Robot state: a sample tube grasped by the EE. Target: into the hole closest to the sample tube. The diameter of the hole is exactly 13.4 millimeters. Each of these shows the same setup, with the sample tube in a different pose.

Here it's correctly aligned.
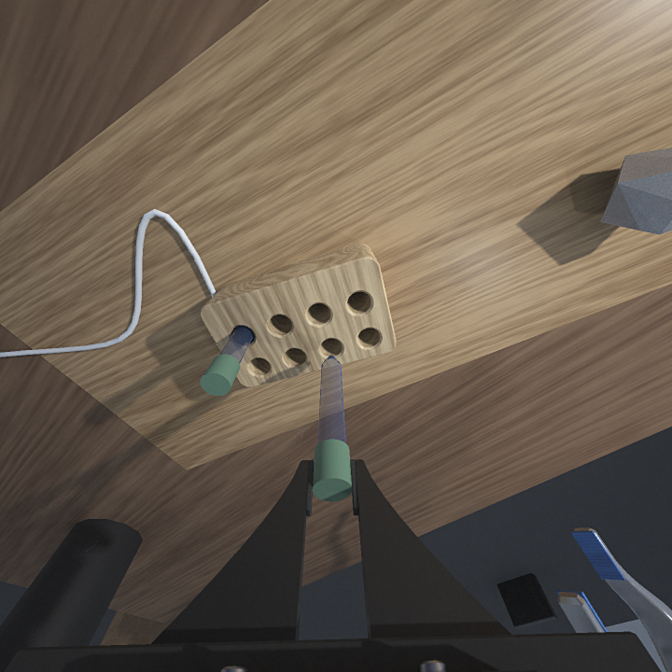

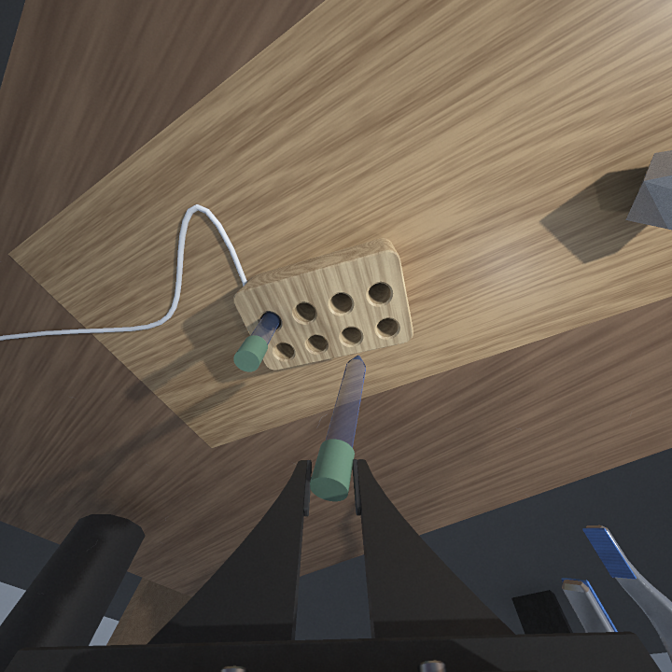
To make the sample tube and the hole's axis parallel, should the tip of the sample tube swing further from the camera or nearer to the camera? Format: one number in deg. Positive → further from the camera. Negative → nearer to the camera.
0.1
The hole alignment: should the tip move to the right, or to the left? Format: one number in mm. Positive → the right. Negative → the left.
-4
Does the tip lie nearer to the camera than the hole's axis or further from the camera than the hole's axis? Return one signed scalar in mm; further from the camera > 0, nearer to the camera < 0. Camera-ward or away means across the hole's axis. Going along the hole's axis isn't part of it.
0
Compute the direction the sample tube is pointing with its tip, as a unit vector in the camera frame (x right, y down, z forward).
[0.20, -0.49, 0.85]
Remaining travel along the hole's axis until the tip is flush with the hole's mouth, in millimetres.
23 mm

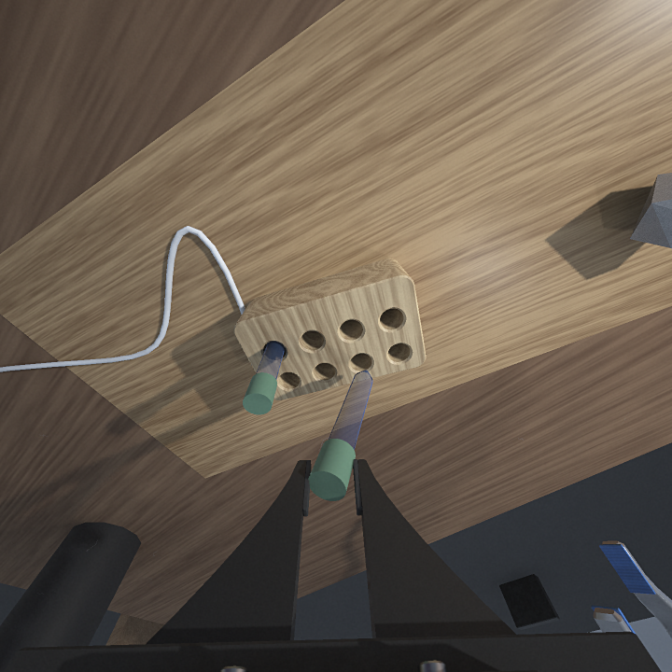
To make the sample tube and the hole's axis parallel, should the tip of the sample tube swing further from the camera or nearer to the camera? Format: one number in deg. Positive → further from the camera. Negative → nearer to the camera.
-10.6
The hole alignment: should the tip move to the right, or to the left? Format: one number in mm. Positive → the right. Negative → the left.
-2
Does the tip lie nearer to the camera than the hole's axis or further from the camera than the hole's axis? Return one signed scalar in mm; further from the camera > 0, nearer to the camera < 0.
0
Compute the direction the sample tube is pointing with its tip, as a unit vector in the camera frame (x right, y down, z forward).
[0.26, -0.36, 0.89]
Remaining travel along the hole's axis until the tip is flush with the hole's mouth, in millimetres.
8 mm

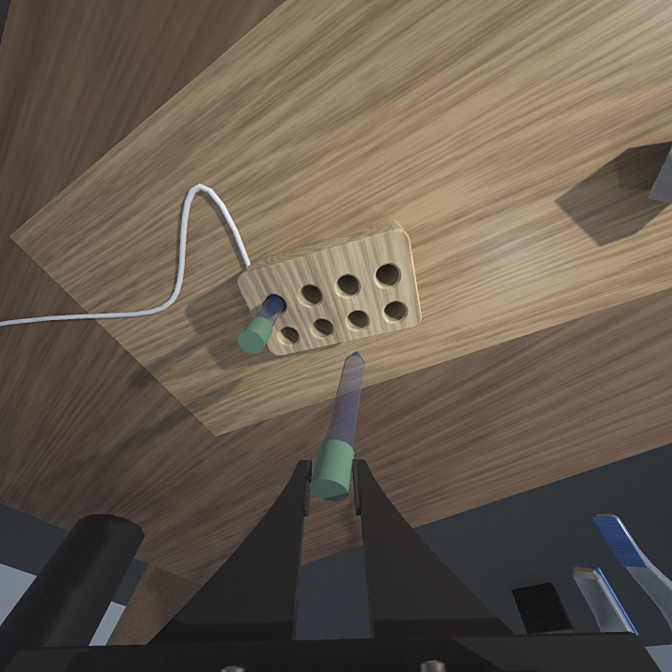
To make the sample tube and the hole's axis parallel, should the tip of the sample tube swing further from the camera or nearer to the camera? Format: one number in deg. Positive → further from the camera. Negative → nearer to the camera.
1.4
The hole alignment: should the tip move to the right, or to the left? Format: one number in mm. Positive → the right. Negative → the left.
0
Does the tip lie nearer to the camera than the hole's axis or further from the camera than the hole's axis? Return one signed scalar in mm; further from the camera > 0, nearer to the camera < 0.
8
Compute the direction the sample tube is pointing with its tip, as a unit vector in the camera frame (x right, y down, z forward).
[0.18, -0.53, 0.83]
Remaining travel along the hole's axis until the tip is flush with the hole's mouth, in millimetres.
24 mm
